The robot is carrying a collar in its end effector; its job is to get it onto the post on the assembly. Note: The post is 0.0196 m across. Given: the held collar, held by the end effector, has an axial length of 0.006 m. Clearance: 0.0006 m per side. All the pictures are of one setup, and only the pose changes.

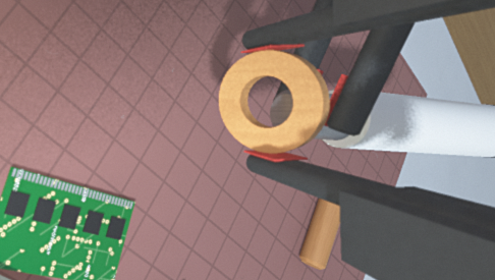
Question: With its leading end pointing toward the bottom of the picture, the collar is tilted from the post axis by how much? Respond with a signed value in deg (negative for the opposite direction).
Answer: -6

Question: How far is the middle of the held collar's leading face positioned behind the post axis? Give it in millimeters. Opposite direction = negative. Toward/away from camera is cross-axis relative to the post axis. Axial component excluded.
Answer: -1

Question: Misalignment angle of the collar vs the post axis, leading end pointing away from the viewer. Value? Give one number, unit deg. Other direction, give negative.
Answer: +21

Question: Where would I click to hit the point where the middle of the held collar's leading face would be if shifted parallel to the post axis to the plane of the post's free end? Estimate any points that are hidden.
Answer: x=287, y=102

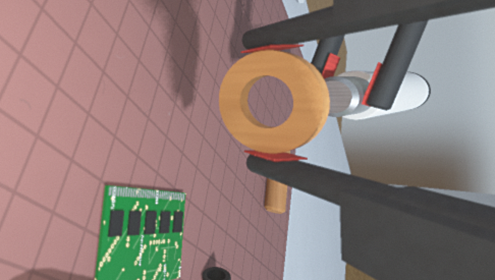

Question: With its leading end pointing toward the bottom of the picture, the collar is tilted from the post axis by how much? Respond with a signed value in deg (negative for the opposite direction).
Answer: 0

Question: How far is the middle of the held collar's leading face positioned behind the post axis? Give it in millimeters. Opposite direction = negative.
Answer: +3

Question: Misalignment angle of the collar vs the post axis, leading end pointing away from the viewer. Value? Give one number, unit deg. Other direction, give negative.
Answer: -1

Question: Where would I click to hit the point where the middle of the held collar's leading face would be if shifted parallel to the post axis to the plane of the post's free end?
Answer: x=325, y=96

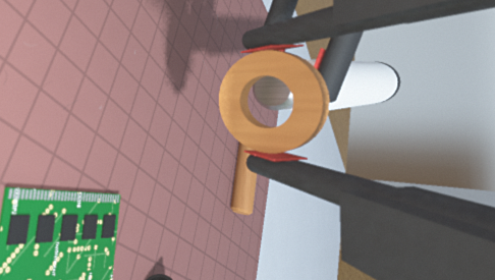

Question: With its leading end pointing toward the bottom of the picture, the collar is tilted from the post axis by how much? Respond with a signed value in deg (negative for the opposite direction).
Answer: 0

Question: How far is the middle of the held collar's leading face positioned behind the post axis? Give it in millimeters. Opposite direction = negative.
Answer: -5

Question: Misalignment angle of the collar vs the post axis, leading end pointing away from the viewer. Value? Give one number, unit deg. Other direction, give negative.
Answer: 0

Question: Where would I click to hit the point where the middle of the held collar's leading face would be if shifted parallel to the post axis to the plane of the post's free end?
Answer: x=286, y=99
